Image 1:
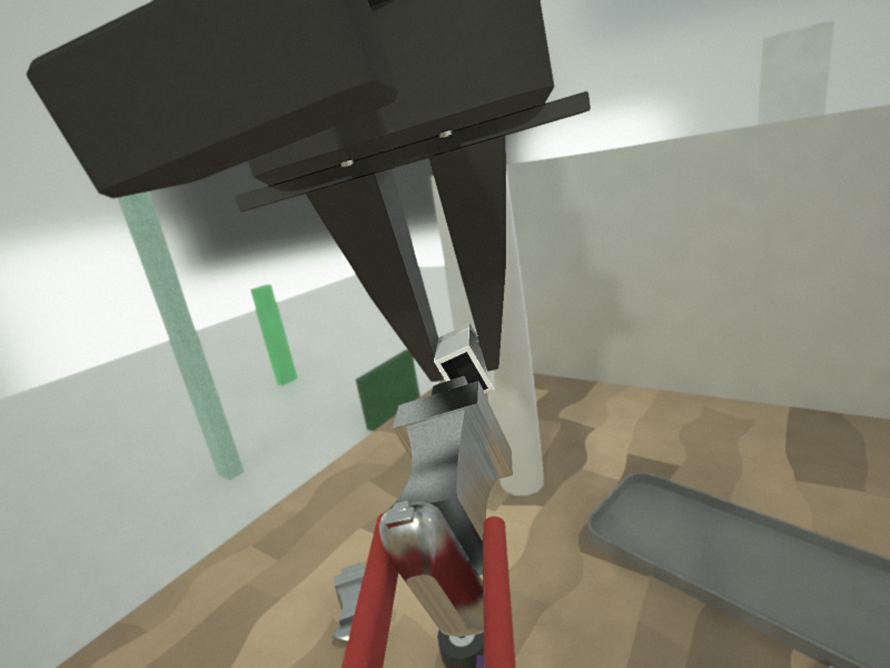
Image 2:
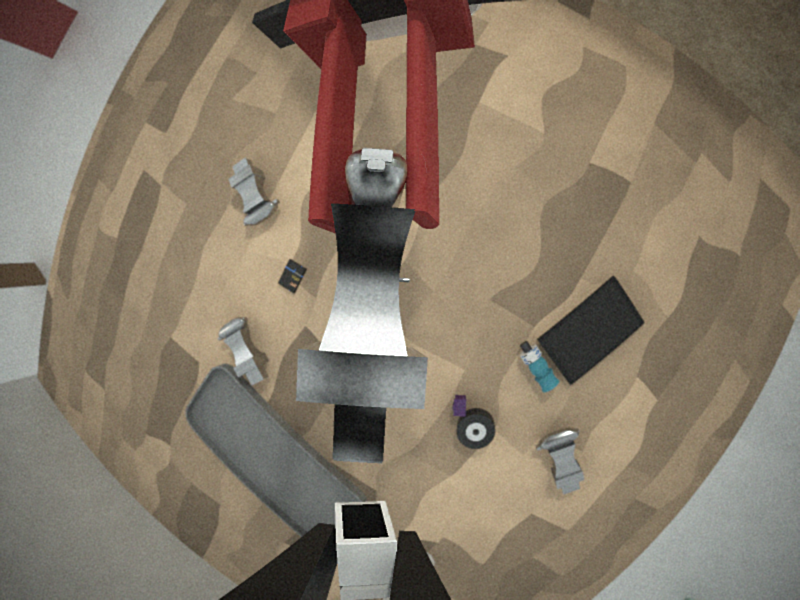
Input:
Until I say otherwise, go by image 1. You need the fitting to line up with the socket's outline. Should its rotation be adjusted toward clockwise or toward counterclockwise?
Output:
It should be adjusted toward counterclockwise.
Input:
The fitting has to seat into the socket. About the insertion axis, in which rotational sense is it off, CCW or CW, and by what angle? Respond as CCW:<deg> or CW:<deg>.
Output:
CW:5.4
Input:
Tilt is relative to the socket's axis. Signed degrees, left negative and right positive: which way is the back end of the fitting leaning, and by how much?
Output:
-1.6°
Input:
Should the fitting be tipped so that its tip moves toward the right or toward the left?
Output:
Its tip should move toward the left.
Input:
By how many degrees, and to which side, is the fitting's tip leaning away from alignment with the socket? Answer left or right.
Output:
1.6 degrees, right
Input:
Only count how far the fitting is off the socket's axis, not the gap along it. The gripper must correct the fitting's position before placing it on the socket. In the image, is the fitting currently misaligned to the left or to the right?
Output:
To the left
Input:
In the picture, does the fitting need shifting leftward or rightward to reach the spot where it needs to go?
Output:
It needs shifting rightward.
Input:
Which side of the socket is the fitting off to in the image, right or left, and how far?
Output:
Left, 2 mm
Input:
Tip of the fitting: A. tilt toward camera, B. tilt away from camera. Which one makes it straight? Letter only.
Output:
B
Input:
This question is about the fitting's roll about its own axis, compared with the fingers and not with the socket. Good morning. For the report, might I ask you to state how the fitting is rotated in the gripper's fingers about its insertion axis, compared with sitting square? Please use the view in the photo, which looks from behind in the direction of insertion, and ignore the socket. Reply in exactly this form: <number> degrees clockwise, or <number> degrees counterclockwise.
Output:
22.4 degrees counterclockwise
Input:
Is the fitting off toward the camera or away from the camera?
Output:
toward the camera
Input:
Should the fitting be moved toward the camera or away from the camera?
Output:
away from the camera
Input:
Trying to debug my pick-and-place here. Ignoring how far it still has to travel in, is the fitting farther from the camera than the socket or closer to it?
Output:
Closer
